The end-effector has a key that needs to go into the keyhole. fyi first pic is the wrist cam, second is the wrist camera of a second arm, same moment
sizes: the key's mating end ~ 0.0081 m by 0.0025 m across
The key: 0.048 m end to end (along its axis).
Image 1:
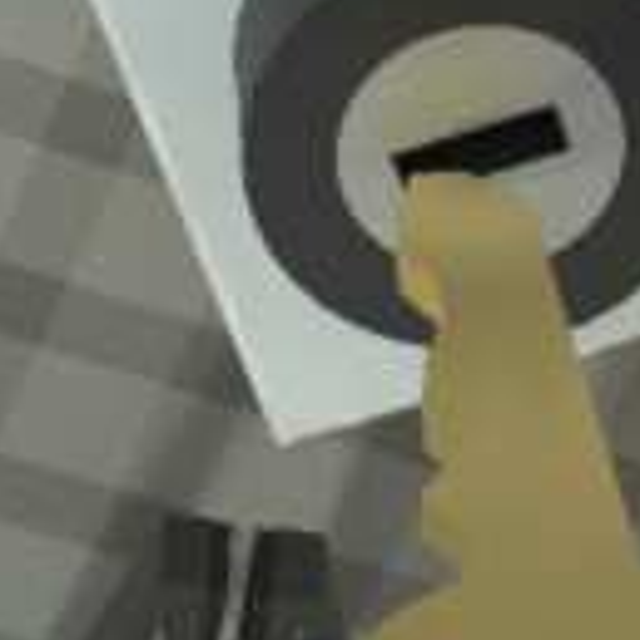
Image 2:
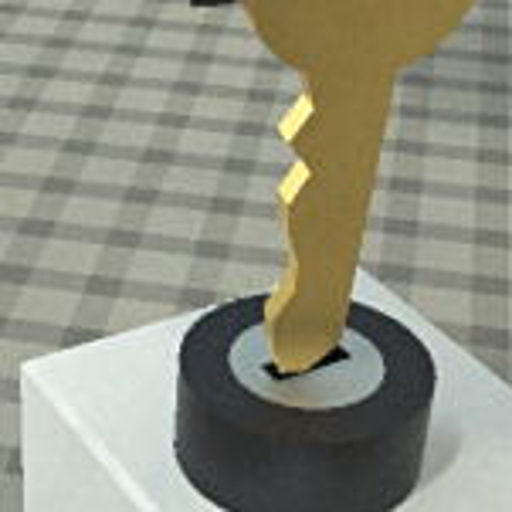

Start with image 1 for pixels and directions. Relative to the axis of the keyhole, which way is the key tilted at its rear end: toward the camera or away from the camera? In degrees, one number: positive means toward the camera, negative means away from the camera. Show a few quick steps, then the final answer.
Tip at [437, 194]
20 mm back along its center line: [504, 452]
If it were straight, that would be at [481, 437]
The difference has a component of 19.7 px away from the camera
At about 18.92 px/mm, that's 19.7 / 18.92 = 1.0 mm
Its rear end leans asin(1.0 / 20) = 3° that way, so its tip points toward the camera
So: -3
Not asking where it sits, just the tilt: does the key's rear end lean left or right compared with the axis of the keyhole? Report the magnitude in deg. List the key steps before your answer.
Tip at [437, 194]
20 mm back along its center line: [504, 452]
If it were straight, that would be at [481, 437]
The difference has a component of 19.7 px right
At about 23.34 px/mm, that's 19.7 / 23.34 = 0.8 mm
Its rear end leans asin(0.8 / 20) = 2° that way, so its tip points left
So: right, 2°
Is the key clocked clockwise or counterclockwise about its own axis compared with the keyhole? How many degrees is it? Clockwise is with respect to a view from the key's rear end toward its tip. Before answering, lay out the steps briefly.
Across its tip, its midline runs from [412, 196] to [462, 191]
Matched to the keyhole, that would run from [413, 202] to [461, 186]
So it's rolled about 16° clockwise
So: clockwise, 16°
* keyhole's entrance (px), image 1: [480, 152]
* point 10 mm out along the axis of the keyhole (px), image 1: [503, 262]
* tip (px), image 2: [288, 362]
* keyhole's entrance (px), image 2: [306, 361]
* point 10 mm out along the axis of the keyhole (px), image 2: [316, 269]
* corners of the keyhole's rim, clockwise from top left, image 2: [258, 366], [335, 341], [353, 357], [276, 382]
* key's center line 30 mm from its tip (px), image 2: [344, 60]
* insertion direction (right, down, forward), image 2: [-0.01, 0.82, 0.57]
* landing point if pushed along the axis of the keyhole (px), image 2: [287, 374]
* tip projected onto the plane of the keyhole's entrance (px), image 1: [434, 180]
